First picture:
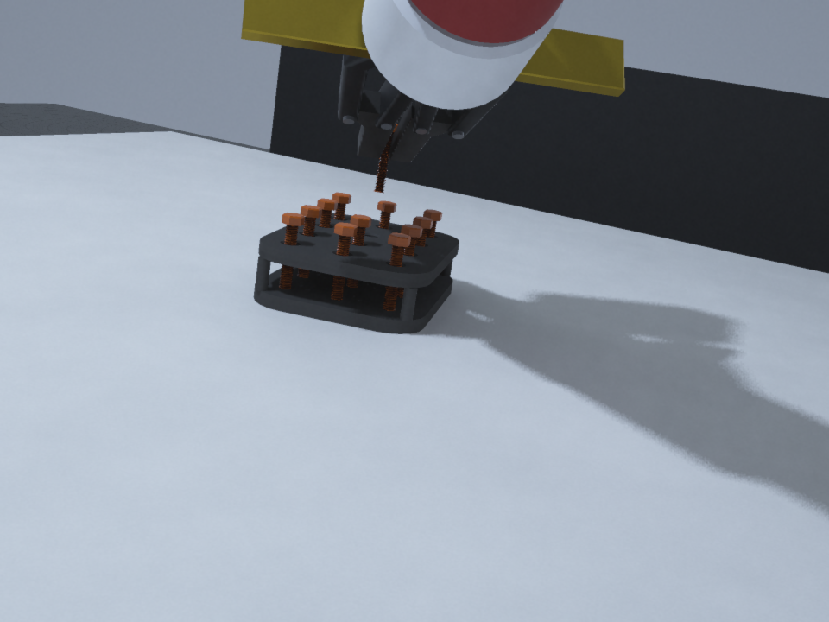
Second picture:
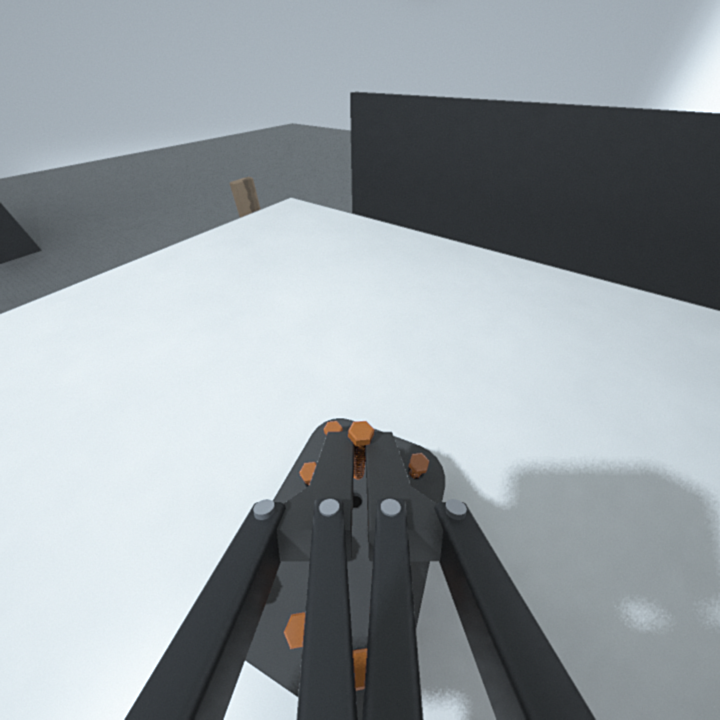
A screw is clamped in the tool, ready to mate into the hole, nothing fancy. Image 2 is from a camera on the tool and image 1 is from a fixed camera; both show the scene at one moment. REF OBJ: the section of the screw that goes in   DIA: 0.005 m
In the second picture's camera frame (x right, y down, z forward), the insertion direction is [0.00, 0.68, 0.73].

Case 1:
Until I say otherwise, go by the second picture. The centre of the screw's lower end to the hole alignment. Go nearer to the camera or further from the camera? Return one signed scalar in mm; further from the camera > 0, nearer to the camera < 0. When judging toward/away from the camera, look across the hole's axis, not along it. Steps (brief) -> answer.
The second picture: lower end at (358, 473), hole at (355, 499)
The first picture: lower end at (378, 192), hole at (371, 235)
Let g be the gap along the axis, d the offset away from the second picture's camera, and s the offset to the right in the second picture
s ≈ 1.4 mm
In the second picture it looks 9.3 mm out along the axis: 0.28 g + 0.96 d - 0.02 s = 9.3
In the first picture it looks 18.8 mm out along the axis: 0.98 g + 0.2 d + 0.04 s = 18.8
Solving: g = 18.2 mm, d = 4.4 mm
Answer: -4.4

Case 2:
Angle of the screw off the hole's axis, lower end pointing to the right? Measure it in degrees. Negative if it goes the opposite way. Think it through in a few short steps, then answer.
Lower end at (358, 473)
20 mm back along its center line: (360, 445)
If it were straight, that would be at (357, 452)
The difference has a component of 2.7 px to the right
At about 2.8 px/mm, that's 2.7 / 2.8 = 1.0 mm
Its back end leans asin(1.0 / 20) = 3° that way, so its lower end points to the left
Answer: -3

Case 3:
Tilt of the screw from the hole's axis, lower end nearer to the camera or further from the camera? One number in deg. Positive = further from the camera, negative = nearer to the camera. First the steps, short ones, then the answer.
Lower end at (358, 473)
20 mm back along its center line: (360, 445)
If it were straight, that would be at (357, 452)
The difference has a component of 6.9 px further from the camera
At about 2.66 px/mm, that's 6.9 / 2.66 = 2.6 mm
Its back end leans asin(2.6 / 20) = 7° that way, so its lower end points nearer to the camera
Answer: -7

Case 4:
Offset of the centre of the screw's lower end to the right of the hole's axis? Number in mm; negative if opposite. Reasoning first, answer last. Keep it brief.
Lower end at (358, 473), hole at (355, 499)
Gap along the axis ≈ 18.2 mm
Pushed straight in, it lands at (358, 489)
Its miss has a component of 3.2 px to the right
Scale that way ≈ 2.23 px/mm
Offset = 3.2 / 2.23 = 1.4 mm
Answer: 1.4
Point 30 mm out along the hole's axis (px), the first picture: (381, 166)
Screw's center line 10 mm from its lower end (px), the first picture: (382, 169)
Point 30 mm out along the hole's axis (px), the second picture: (354, 474)
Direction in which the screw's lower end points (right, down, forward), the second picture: [-0.04, 0.77, 0.64]
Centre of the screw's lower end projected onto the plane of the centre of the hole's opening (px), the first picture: (373, 233)

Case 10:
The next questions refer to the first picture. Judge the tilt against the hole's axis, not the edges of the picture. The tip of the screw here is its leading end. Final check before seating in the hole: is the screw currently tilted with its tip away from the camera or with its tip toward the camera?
It is tilted with its tip 8° toward the camera.
